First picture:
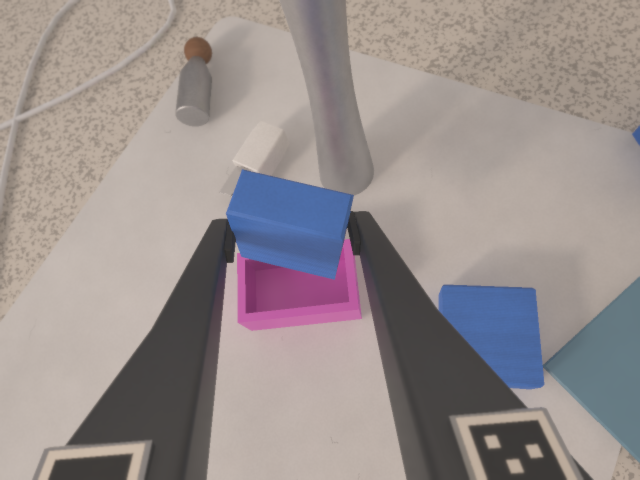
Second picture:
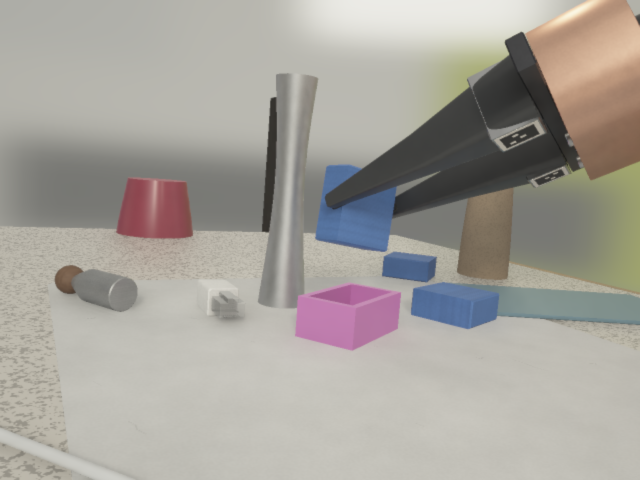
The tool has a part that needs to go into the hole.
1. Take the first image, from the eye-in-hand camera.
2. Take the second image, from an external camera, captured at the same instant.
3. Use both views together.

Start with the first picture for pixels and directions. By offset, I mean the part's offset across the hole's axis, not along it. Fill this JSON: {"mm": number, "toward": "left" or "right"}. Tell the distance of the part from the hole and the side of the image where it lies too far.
{"mm": 3.6, "toward": "right"}
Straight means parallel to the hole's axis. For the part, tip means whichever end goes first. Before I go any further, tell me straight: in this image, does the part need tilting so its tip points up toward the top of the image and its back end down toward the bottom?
Yes
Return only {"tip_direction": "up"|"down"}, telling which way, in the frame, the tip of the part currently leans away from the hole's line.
{"tip_direction": "down"}
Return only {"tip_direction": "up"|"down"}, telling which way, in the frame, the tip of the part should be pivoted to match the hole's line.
{"tip_direction": "up"}
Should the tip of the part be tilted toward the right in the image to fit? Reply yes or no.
yes
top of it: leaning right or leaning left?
right
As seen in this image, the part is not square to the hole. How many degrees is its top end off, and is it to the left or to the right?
11 degrees, to the right
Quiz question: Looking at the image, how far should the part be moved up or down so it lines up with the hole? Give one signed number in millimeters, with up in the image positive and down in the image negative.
-4.7 mm
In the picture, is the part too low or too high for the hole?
It's too high in the picture.
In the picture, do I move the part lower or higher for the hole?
Move it lower in the picture.
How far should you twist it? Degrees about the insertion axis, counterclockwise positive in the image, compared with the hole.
+18
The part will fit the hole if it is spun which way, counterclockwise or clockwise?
counterclockwise
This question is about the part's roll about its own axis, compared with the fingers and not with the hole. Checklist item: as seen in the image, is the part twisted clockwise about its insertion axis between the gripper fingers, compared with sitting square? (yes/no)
Yes
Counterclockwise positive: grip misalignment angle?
-18°
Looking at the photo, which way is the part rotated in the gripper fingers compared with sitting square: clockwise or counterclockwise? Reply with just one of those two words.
clockwise
